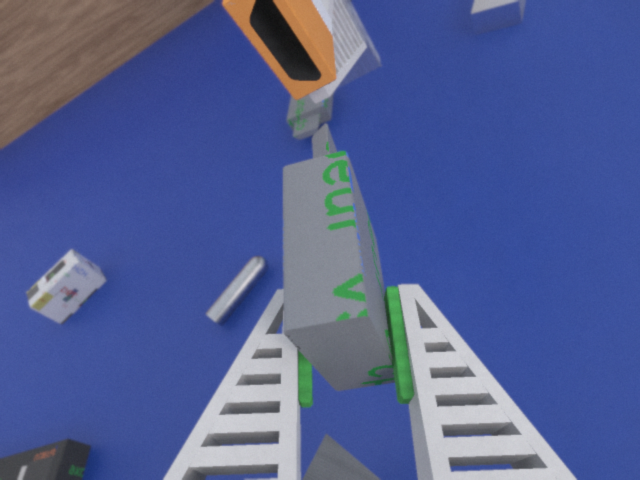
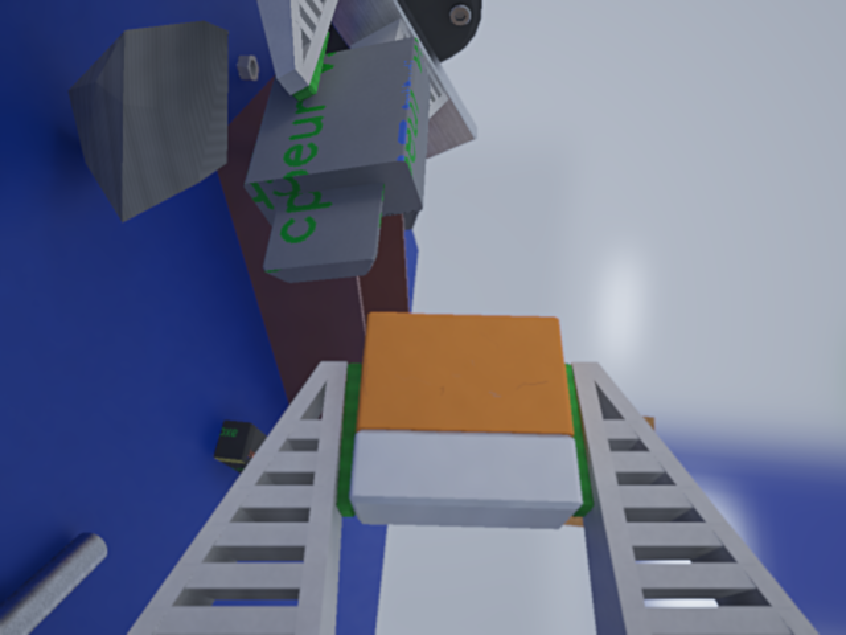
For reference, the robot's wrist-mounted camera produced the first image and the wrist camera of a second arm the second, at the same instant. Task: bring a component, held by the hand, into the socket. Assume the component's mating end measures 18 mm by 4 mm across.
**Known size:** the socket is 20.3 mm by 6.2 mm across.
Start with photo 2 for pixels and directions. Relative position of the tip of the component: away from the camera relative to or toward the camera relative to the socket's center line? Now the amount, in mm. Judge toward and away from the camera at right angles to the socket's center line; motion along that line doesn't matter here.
Away, 3.9 mm

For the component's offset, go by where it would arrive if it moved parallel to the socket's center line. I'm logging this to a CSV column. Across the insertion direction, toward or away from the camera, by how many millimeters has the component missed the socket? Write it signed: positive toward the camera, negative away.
-3.9

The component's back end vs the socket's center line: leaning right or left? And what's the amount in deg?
Right, 0.9°

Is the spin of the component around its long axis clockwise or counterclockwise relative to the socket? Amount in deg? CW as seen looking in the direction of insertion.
Clockwise, 13.5°

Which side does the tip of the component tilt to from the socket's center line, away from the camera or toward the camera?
Away

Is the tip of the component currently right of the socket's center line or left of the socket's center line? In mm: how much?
Left, 20.3 mm

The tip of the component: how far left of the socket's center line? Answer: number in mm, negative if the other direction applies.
20.3
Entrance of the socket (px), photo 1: [283, 45]
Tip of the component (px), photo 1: [329, 156]
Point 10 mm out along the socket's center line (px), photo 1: [283, 76]
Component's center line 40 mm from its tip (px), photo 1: [346, 327]
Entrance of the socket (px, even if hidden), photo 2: [460, 333]
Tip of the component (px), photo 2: [322, 272]
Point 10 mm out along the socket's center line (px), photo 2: [460, 274]
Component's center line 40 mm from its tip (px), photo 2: [352, 96]
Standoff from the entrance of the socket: 11.4 mm
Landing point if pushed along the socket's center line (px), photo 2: [311, 337]
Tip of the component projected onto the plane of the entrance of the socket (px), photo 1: [327, 121]

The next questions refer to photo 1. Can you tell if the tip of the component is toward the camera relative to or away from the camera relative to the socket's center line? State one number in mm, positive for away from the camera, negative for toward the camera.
18.7

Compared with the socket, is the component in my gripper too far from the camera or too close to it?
It's too far from the camera.
